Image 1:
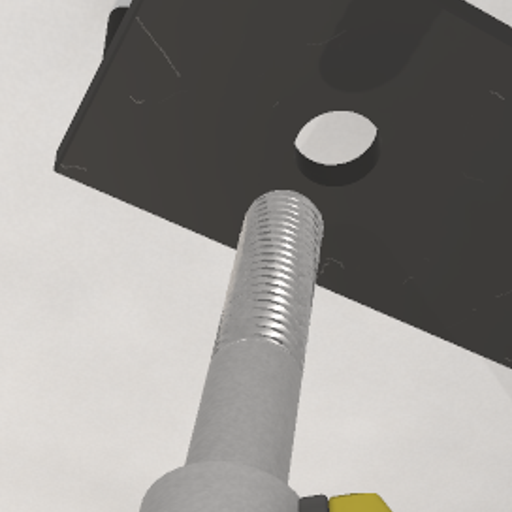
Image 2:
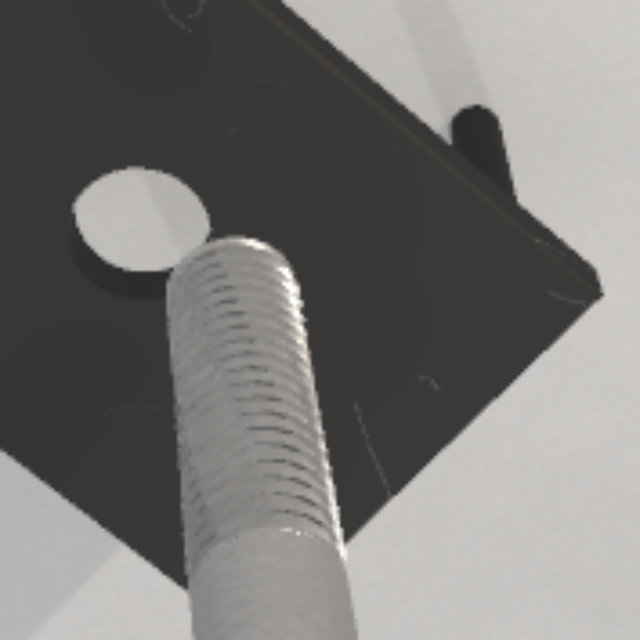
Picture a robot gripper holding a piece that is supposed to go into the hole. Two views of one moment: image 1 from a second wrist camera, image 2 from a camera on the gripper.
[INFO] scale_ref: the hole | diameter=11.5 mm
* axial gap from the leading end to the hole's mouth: 12.0 mm
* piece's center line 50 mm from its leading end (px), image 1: x=232, y=496
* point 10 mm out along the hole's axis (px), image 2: x=128, y=290

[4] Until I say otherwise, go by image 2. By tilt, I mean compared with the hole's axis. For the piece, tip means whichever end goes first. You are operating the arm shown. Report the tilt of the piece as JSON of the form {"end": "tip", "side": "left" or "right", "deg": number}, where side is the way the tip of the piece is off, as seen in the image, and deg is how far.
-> {"end": "tip", "side": "left", "deg": 7}

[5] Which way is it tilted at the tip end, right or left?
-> left
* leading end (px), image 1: x=283, y=223
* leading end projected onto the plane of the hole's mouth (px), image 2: x=237, y=222
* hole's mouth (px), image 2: x=139, y=235
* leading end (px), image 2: x=231, y=289

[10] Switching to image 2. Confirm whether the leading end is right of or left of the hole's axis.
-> right

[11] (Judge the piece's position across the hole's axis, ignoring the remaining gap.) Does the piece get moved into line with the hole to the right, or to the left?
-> left

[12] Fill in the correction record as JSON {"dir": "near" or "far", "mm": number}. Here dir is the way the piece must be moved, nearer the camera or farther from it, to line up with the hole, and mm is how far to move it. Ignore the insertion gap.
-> {"dir": "far", "mm": 2.2}

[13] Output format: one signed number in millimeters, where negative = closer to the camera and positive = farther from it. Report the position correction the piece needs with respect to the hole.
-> 2.2

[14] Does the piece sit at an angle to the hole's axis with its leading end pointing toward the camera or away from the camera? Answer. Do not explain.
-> toward

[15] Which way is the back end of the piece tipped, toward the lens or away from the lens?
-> Away from the lens
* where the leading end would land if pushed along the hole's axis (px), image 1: x=280, y=168
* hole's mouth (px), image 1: x=337, y=149
